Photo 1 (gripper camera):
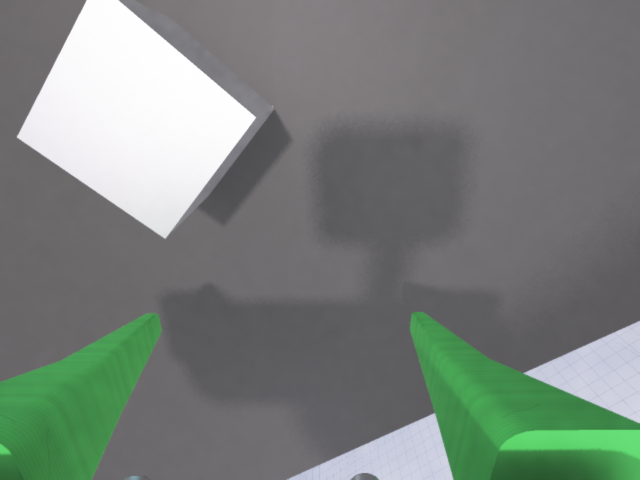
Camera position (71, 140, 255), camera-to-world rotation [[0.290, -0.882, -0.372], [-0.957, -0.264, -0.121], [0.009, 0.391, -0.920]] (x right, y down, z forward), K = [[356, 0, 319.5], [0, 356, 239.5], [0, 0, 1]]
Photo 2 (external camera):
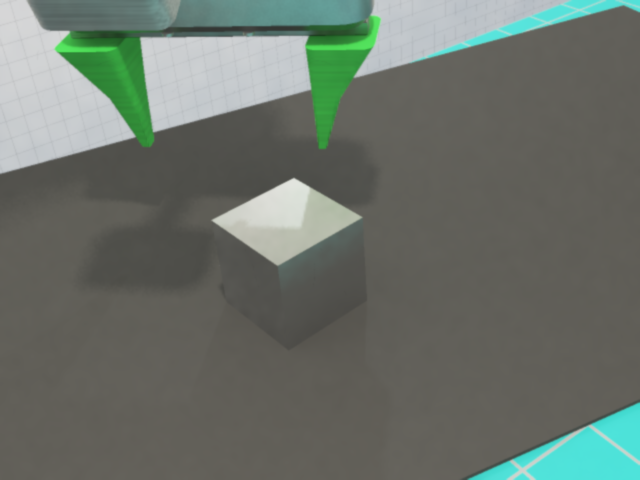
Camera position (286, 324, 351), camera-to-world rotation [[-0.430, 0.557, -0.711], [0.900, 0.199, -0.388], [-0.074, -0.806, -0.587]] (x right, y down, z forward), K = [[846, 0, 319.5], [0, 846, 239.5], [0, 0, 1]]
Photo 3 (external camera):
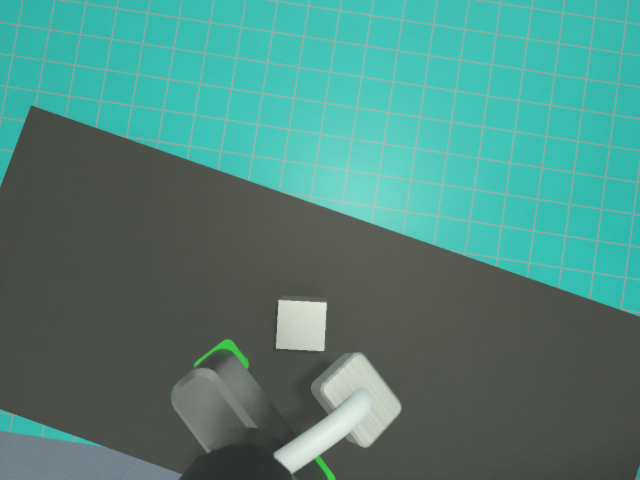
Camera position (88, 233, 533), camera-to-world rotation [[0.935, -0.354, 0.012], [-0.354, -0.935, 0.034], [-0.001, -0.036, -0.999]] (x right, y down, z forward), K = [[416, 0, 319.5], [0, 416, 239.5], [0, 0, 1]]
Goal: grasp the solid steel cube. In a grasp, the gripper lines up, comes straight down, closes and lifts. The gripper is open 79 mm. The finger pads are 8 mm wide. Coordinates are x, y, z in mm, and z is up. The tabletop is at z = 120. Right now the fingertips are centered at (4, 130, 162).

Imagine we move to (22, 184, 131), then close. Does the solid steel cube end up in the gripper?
No.

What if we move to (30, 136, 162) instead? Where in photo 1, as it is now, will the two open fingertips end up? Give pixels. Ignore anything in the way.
(150, 244) and (427, 243)

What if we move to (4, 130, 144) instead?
(180, 292) and (398, 291)
